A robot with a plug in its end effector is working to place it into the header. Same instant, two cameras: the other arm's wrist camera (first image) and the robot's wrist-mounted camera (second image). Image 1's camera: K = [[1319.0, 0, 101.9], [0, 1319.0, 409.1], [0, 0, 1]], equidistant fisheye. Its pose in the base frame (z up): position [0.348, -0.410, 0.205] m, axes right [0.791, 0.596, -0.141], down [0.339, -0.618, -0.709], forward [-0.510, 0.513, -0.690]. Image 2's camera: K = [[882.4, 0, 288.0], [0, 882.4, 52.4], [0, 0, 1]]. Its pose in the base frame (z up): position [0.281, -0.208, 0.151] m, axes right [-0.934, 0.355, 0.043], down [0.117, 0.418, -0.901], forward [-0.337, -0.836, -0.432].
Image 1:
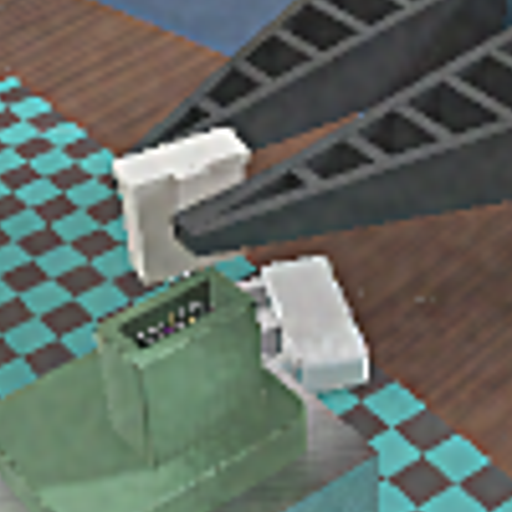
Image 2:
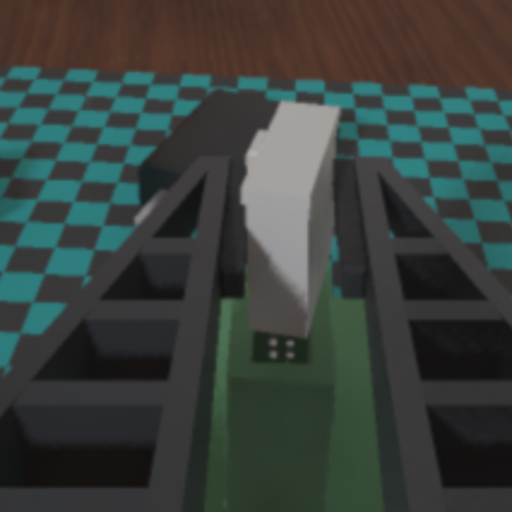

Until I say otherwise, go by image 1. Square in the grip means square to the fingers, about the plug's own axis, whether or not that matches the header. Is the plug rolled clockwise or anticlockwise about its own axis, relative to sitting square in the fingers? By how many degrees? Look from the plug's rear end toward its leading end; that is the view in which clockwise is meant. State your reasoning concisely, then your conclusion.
Across its leading end, its midline runs from x=138, y=275 to x=240, y=242
Square in the fingers, that would run from x=144, y=281 to x=234, y=235
So it's rolled about 12° clockwise
=> Clockwise, 12 degrees
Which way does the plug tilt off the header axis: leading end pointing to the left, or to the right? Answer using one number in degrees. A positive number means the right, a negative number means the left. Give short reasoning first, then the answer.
Leading end at x=189, y=258
10 mm back along its center line: x=184, y=207
If it were straight, that would be at x=183, y=206
The difference has a component of 1.4 px to the right
At about 6.71 px/mm, that's 1.4 / 6.71 = 0.2 mm
Its rear end leans asin(0.2 / 10) = 1° that way, so its leading end points to the left
=> -1
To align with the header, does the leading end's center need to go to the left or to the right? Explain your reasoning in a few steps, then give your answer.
Leading end at x=189, y=258, header at x=175, y=313
Gap along the axis ≈ 8.0 mm
Pushed straight in, it lands at x=194, y=298
Its miss has a component of 21.0 px to the right
Scale that way ≈ 6.38 px/mm
Offset = 21.0 / 6.38 = 3.3 mm
=> Left
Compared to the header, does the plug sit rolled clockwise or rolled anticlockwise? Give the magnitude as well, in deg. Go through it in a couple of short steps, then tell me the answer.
Across its leading end, its midline runs from x=138, y=275 to x=240, y=242
Matched to the header, that would run from x=144, y=281 to x=234, y=235
So it's rolled about 12° clockwise
=> Clockwise, 12 degrees
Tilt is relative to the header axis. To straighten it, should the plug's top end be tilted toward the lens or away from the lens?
Away from the lens, 2 degrees.
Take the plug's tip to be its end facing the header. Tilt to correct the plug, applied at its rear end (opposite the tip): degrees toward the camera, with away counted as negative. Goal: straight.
-2°
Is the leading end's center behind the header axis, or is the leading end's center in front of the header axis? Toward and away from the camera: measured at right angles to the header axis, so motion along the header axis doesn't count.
Behind
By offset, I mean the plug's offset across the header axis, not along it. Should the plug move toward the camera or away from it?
toward
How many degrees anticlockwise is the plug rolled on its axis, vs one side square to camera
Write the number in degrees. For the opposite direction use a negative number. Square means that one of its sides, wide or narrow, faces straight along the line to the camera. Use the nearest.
+19
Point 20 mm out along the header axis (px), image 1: x=161, y=210
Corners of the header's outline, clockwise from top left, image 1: x=116, y=326, x=208, y=278, x=234, y=300, x=141, y=350
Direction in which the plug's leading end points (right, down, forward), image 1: [0.12, 0.69, 0.72]
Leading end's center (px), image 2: x=293, y=285
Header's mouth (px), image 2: x=282, y=310
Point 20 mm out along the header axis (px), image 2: x=289, y=178
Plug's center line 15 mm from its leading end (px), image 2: x=294, y=178
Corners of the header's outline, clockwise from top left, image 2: x=256, y=264, x=309, y=266, x=312, y=364, x=251, y=362
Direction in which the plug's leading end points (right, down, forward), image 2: [0.00, 0.90, 0.43]
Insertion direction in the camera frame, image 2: [-0.04, 0.90, 0.43]
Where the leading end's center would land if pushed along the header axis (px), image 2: x=290, y=336
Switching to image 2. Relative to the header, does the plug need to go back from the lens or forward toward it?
Back from the lens, 4.4 mm.
